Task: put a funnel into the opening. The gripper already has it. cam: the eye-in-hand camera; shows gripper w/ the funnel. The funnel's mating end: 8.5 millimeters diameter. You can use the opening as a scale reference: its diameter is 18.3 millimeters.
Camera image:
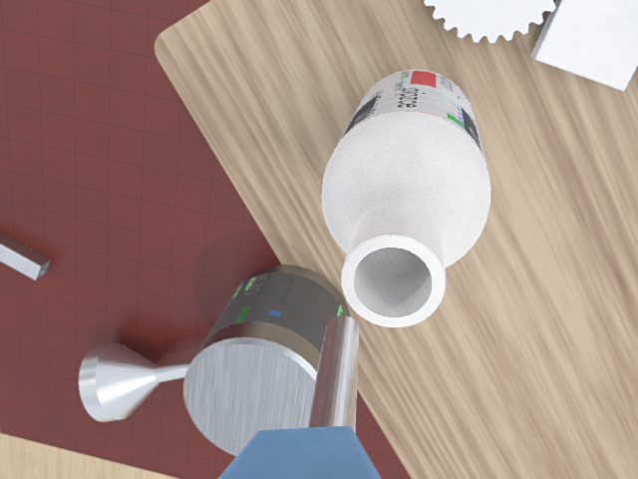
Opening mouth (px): [392, 283]
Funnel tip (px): [342, 329]
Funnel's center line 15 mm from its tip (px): [336, 377]
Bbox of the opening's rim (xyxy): [353, 247, 432, 317]
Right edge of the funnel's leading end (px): [359, 331]
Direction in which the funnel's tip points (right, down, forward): [0.10, -0.47, 0.88]
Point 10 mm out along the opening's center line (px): [389, 304]
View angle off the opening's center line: 27°
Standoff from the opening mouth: 21.1 mm
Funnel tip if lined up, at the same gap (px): [385, 330]
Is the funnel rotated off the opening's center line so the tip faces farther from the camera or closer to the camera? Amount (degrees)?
4° closer
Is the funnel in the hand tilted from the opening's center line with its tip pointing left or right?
Left
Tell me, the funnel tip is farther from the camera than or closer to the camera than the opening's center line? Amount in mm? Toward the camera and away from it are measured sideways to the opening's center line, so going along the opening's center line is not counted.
1.8 mm farther
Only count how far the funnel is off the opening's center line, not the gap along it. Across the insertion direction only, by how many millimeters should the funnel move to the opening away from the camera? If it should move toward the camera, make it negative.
-1.8 mm
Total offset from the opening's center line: 8.8 mm
